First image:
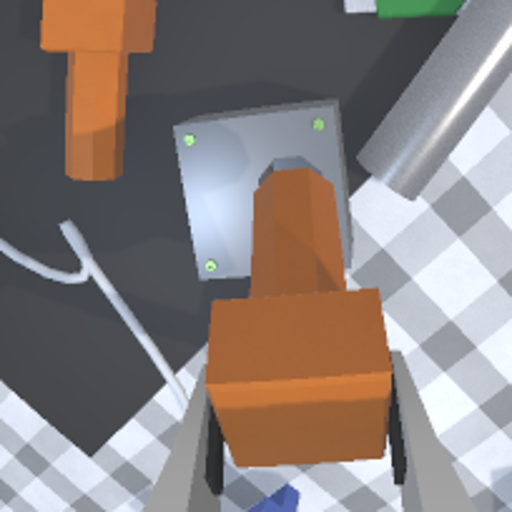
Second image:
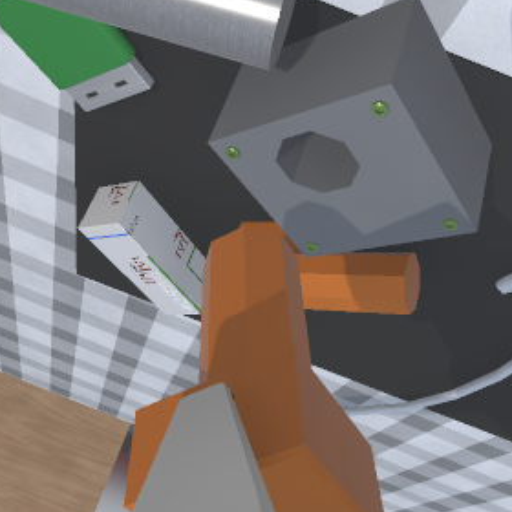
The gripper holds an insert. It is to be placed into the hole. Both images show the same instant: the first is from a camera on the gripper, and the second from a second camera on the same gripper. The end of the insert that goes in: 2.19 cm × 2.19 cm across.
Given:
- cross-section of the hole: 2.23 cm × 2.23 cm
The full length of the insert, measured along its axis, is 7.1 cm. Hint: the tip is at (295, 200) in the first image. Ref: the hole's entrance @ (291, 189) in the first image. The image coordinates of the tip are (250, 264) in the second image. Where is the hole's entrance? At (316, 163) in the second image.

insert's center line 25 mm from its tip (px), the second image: (253, 335)
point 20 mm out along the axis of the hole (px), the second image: (298, 219)
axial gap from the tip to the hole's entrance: 38 mm
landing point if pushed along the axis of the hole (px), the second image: (290, 152)
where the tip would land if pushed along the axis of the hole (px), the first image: (308, 173)
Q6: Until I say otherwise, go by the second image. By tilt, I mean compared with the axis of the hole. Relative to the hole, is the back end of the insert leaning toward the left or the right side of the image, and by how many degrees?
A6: Toward the right side, 14 degrees
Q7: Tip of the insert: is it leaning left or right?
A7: Left.
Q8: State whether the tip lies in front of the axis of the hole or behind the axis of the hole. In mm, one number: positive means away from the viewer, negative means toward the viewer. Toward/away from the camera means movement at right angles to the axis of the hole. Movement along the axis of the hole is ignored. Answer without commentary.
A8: -1
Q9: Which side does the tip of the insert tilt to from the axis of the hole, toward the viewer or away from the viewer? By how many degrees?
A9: 22 degrees away
